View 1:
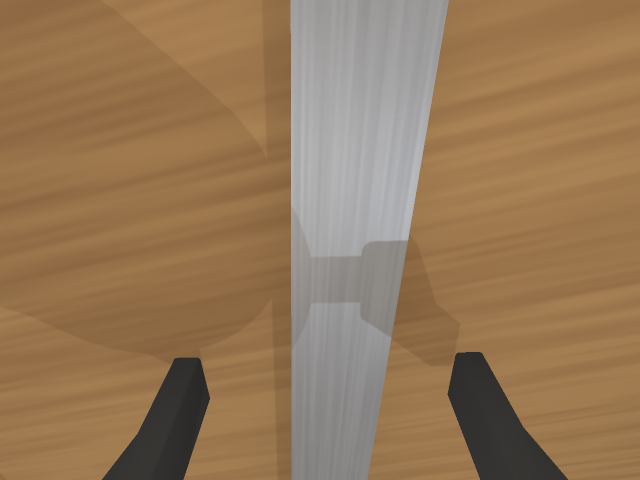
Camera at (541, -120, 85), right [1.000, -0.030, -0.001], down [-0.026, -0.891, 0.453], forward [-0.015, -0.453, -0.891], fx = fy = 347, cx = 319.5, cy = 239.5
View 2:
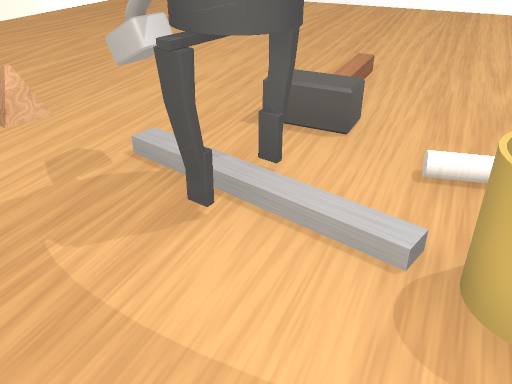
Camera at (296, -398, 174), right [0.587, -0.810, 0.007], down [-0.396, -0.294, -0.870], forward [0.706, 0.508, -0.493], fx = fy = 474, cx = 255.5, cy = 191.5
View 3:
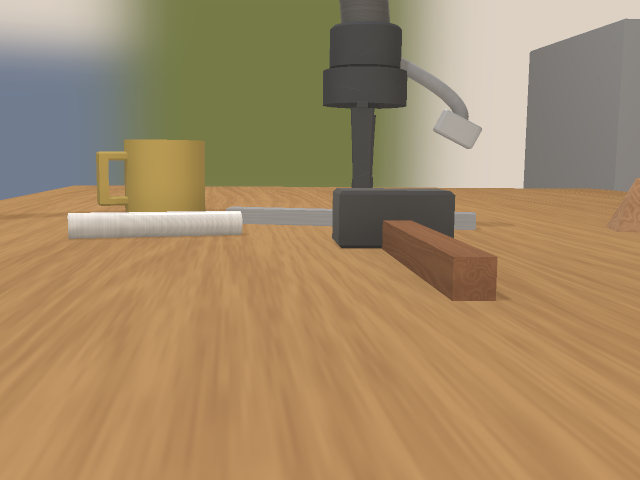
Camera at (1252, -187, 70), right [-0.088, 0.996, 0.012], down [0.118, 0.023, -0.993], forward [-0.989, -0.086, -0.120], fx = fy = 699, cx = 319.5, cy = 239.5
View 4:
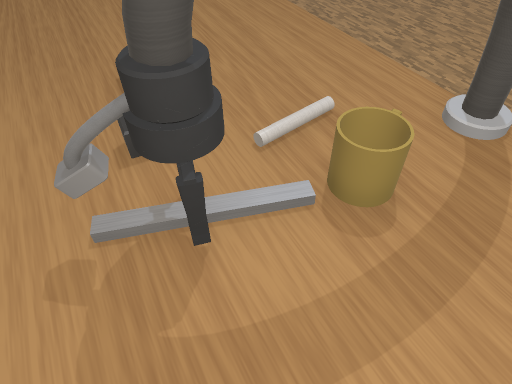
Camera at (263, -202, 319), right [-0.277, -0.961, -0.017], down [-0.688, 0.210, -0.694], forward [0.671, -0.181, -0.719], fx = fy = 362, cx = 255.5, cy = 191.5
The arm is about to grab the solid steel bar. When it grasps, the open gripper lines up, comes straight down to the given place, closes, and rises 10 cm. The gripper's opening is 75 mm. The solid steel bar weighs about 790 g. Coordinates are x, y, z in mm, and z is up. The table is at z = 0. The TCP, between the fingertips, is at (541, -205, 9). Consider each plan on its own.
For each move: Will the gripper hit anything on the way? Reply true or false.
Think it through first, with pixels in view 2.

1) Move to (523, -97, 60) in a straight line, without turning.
Path of the gripper's tip: (238, 178) to (113, 89)
Height above the table: 9 mm to 60 mm
Nothing is in the way.
Answer: false

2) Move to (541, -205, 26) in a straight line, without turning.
Path of the gripper's tip: (238, 178) to (237, 157)
Height above the table: 9 mm to 26 mm
Nothing is in the way.
Answer: false

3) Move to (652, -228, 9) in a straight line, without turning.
Path of the gripper's tip: (238, 178) to (335, 138)
Height above the table: 9 mm to 9 mm
After 27 mm, a finger hits the solid steel bar at (243, 181).
Answer: true
